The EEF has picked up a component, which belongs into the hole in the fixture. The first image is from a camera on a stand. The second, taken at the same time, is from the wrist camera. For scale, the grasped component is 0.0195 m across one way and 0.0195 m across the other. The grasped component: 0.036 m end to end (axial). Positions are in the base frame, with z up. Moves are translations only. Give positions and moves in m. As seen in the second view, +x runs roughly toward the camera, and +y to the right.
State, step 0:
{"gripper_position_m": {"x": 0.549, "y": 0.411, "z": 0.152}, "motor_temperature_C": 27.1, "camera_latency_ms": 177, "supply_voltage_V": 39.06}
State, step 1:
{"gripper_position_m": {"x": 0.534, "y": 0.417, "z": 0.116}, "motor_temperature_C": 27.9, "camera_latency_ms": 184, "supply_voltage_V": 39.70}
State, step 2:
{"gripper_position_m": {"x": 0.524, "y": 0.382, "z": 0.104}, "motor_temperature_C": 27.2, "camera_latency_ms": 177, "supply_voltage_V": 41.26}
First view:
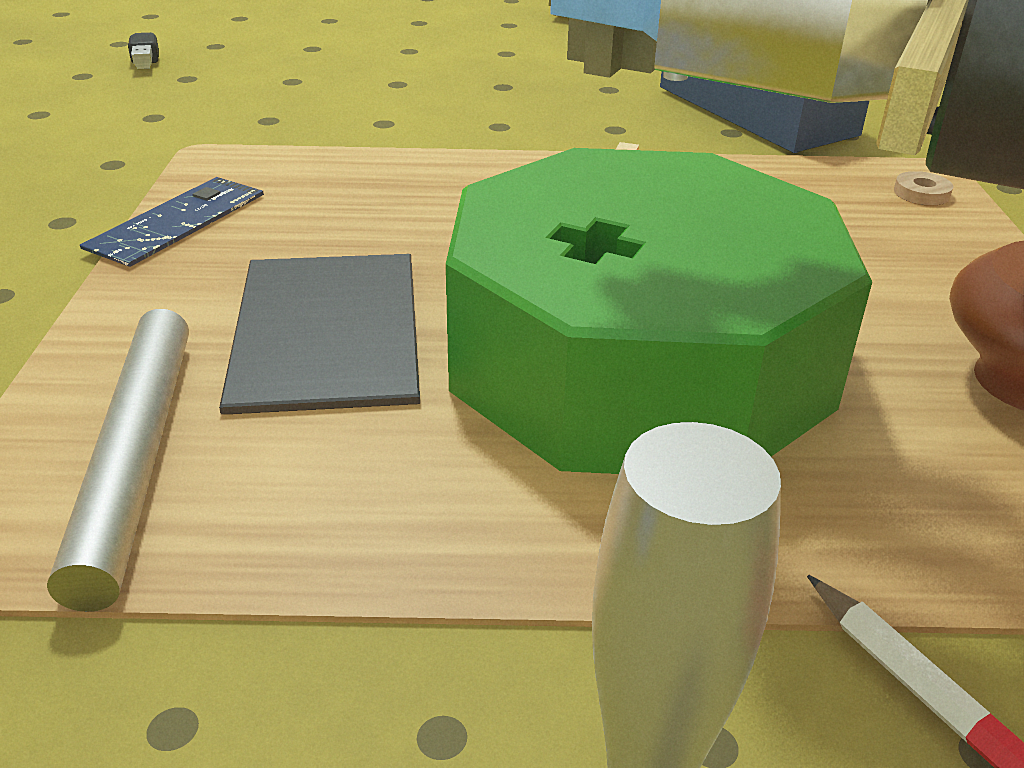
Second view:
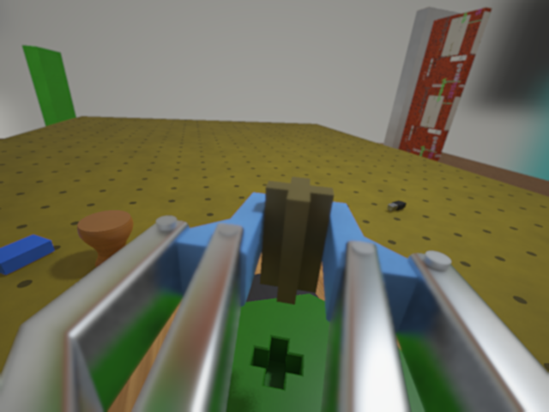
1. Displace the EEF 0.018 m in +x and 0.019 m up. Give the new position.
{"x": 0.542, "y": 0.382, "z": 0.123}
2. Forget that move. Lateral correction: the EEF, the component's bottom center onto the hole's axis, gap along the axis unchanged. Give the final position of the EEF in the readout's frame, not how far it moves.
{"x": 0.523, "y": 0.381, "z": 0.104}
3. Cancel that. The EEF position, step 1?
{"x": 0.534, "y": 0.417, "z": 0.116}
